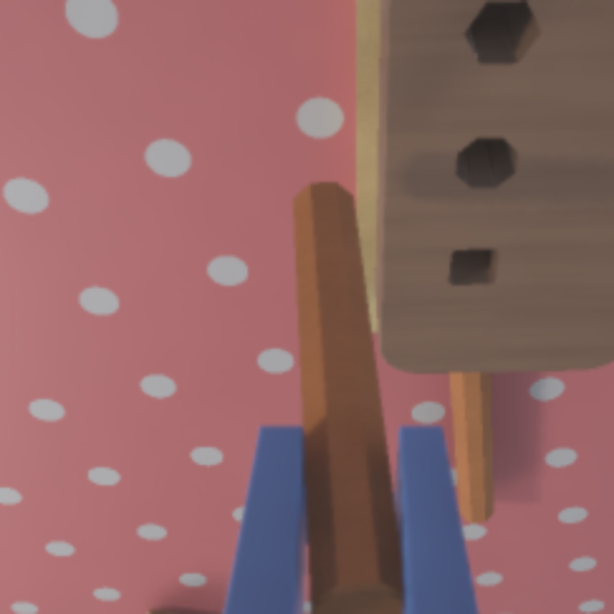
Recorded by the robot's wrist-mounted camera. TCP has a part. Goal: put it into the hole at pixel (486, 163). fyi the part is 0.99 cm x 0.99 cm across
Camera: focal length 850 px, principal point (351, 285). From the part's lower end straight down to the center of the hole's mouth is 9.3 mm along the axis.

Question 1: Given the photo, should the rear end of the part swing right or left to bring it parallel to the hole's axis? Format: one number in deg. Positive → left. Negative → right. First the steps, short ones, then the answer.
Tip at (323, 205)
50 mm back along its center line: (345, 452)
If it were straight, that would be at (323, 459)
The difference has a component of 23.1 px right
At about 8.23 px/mm, that's 23.1 / 8.23 = 2.8 mm
Its rear end leans asin(2.8 / 50) = 3° that way, so its tip points left
Answer: 3
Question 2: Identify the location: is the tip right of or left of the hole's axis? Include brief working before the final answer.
Tip at (323, 205), hole at (486, 163)
Gap along the axis ≈ 9.3 mm
Pushed straight in, it lands at (323, 172)
Its miss has a component of 162.9 px left
Scale that way ≈ 5.84 px/mm
Offset = 162.9 / 5.84 = 27.9 mm
Answer: Left
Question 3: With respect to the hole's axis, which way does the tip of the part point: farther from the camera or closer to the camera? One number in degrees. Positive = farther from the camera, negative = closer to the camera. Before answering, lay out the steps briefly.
Tip at (323, 205)
50 mm back along its center line: (345, 452)
If it were straight, that would be at (323, 459)
The difference has a component of 4.1 px closer to the camera
At about 5.0 px/mm, that's 4.1 / 5.0 = 0.8 mm
Its rear end leans asin(0.8 / 50) = 1° that way, so its tip points farther from the camera
Answer: 1
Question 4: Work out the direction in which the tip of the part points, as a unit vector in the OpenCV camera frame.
[-0.08, -0.66, 0.74]
